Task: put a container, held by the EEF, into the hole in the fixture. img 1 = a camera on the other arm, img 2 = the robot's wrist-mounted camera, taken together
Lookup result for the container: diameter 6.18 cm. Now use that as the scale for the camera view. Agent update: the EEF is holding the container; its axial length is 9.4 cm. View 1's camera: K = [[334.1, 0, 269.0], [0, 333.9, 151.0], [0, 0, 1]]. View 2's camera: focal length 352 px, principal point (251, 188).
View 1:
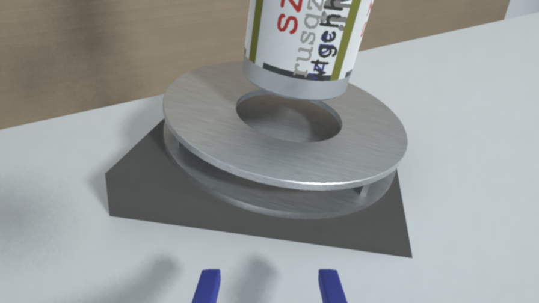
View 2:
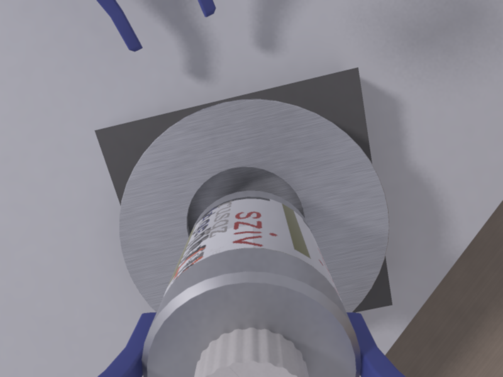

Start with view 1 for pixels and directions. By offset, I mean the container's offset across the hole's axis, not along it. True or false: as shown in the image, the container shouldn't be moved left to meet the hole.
True
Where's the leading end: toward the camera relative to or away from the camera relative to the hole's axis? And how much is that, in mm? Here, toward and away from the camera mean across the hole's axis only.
5.8 mm away
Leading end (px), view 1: (294, 78)
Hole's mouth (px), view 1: (289, 112)
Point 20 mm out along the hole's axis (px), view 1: (295, 81)
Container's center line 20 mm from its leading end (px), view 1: (301, 44)
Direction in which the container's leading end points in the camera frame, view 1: [-0.15, 0.81, 0.56]
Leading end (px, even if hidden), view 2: (251, 248)
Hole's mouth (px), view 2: (245, 225)
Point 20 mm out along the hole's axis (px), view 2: (245, 239)
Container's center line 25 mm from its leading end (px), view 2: (251, 273)
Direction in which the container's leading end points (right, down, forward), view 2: [0.00, -0.26, 0.96]
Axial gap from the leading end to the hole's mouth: 19.5 mm
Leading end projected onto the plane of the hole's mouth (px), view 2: (251, 233)
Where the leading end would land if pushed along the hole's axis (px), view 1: (288, 107)
